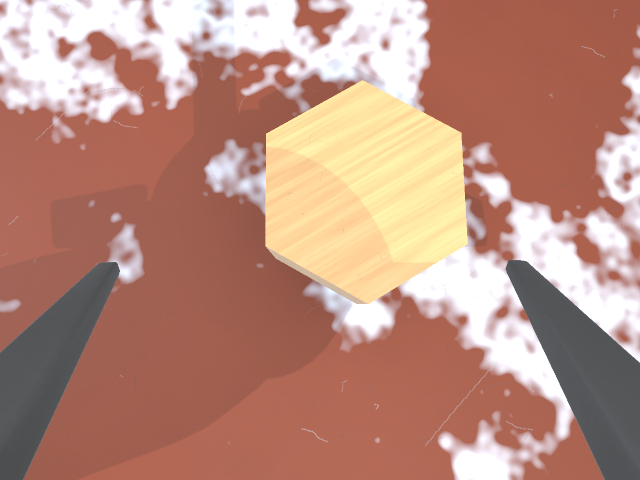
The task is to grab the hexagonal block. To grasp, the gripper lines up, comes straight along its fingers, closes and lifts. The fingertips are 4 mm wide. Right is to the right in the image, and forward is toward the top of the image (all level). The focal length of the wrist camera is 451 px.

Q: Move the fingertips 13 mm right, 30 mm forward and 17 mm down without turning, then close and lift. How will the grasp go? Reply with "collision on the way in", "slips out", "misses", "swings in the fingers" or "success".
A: success
